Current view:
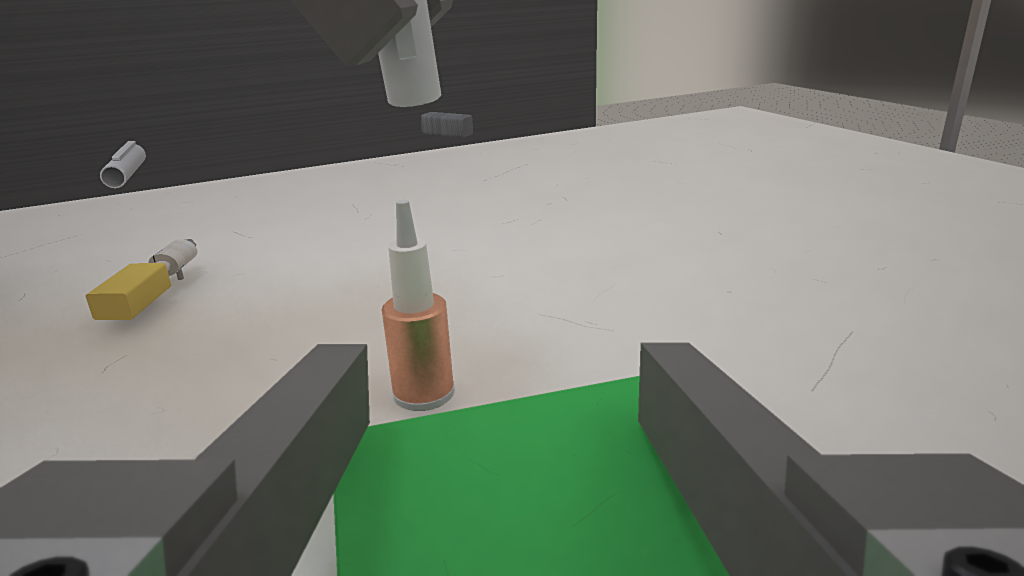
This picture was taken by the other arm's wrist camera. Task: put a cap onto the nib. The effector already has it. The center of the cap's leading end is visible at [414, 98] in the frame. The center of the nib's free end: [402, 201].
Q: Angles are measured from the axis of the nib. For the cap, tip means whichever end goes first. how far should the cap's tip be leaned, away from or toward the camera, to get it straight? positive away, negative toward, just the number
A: -6°

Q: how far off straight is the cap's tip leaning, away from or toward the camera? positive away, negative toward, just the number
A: +6°

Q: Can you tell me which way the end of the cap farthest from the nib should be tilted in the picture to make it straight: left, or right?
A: Right

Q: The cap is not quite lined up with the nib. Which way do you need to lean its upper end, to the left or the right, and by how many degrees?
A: To the right, 5°

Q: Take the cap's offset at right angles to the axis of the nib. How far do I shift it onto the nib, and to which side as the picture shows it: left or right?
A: 5.6 mm to the left

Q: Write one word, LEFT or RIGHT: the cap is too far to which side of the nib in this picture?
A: RIGHT

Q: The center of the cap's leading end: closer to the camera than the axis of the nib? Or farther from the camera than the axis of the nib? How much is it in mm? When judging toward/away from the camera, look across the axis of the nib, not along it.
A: 13.7 mm farther

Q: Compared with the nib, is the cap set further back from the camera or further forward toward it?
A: Further back

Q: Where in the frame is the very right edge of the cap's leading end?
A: [441, 94]

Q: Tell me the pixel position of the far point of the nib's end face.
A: [402, 199]

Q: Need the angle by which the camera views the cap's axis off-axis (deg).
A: 75

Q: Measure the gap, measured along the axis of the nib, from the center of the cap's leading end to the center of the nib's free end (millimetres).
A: 21.6

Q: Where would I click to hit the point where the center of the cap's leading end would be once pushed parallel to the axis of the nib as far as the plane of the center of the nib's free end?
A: [423, 183]
